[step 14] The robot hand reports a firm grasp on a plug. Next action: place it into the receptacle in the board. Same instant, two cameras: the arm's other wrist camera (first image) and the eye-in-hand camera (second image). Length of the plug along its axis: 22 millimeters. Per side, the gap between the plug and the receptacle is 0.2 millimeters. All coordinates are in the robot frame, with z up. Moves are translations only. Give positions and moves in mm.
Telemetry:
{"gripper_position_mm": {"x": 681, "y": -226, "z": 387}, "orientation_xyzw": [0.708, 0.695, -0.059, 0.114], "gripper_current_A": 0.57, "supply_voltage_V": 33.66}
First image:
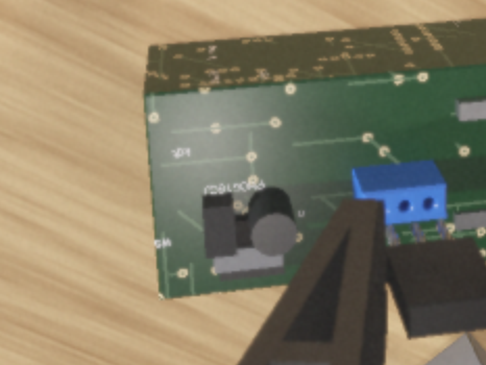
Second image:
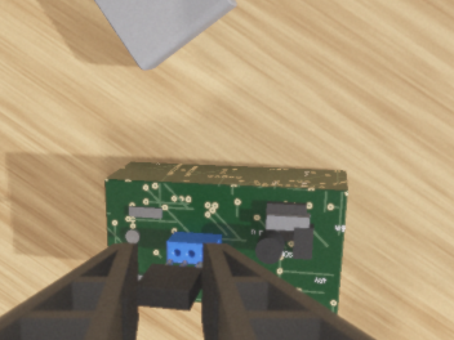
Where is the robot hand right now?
{"x": 681, "y": -226, "z": 387}
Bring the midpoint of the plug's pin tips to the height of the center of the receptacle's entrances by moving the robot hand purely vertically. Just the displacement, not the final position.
{"x": 0, "y": 0, "z": -6}
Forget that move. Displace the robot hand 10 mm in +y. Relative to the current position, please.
{"x": 0, "y": 10, "z": 0}
